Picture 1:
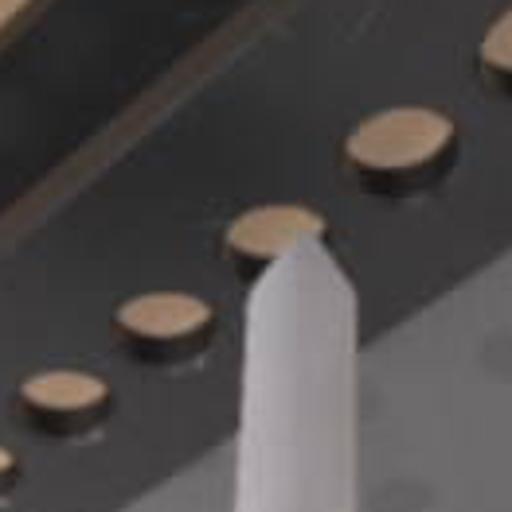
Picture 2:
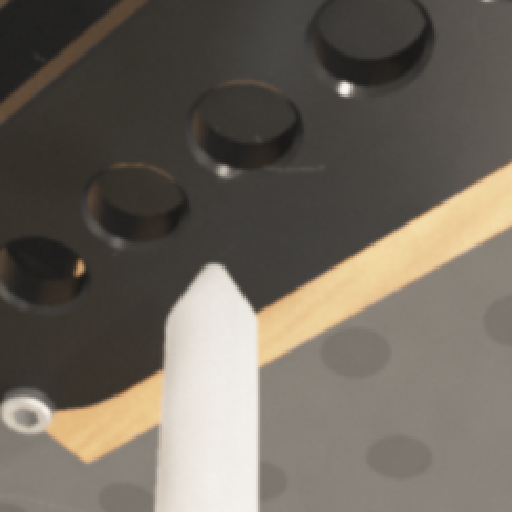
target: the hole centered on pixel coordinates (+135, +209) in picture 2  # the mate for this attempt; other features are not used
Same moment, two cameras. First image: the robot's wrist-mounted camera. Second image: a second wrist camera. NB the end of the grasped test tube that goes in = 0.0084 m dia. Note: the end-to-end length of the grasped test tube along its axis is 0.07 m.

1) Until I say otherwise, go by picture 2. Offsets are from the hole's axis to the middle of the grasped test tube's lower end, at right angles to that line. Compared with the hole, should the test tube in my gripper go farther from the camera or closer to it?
It should go farther from the camera.
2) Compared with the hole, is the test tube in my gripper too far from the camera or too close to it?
It's too close to the camera.
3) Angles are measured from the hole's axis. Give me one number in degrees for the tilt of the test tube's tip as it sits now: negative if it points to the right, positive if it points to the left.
+5°
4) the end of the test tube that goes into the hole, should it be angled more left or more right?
right
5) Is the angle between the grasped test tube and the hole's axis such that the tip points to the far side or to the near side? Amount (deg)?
far side, 1 degree
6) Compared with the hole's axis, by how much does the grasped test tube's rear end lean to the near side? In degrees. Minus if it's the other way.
1
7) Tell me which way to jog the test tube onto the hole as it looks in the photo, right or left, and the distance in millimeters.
Left, 8.7 millimeters
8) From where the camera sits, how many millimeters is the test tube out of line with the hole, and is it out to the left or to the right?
8.7 mm, to the right
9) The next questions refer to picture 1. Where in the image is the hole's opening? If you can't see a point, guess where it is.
(402, 160)
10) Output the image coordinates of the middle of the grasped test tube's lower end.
(304, 240)
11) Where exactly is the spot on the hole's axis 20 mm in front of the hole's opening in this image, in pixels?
(430, 328)
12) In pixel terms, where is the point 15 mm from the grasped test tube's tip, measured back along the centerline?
(300, 373)
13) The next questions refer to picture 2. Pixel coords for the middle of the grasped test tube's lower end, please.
(213, 272)
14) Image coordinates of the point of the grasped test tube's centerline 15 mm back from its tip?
(210, 385)
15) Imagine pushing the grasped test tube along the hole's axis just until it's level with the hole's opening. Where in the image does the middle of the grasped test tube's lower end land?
(224, 212)
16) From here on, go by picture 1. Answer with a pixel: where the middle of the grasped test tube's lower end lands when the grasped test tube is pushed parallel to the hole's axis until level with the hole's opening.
(296, 169)
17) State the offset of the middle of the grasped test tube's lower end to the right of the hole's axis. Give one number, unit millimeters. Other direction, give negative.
-8.8
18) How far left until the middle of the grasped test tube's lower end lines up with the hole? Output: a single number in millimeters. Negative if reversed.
-8.8
